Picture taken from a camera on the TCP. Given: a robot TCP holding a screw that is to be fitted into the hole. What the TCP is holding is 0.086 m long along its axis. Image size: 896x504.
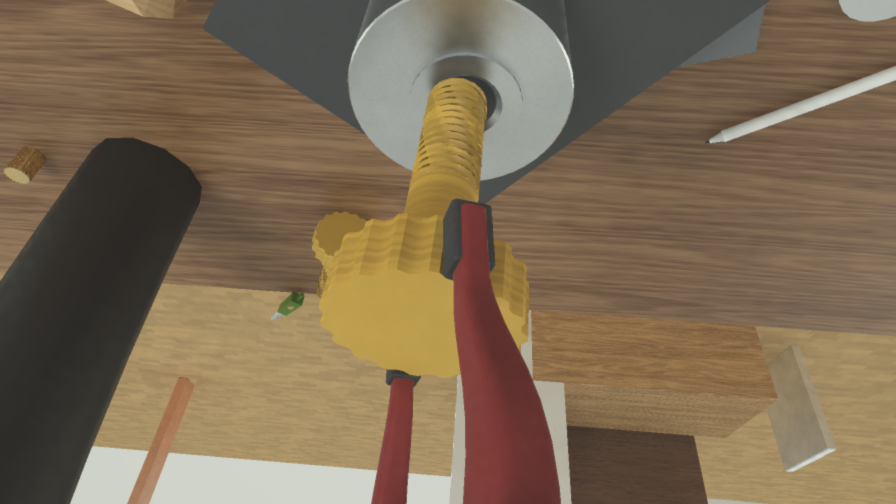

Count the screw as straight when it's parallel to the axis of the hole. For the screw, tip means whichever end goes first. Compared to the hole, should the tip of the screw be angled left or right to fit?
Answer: Left.
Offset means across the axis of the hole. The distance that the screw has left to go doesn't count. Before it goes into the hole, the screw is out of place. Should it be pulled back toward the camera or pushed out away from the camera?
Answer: Pushed out
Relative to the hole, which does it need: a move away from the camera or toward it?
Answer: away
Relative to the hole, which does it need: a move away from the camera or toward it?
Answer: away
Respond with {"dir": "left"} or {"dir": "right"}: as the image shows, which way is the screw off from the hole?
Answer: {"dir": "left"}
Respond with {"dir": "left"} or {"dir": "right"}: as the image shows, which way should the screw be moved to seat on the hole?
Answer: {"dir": "right"}
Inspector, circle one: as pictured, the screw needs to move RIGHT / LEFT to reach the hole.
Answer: Right
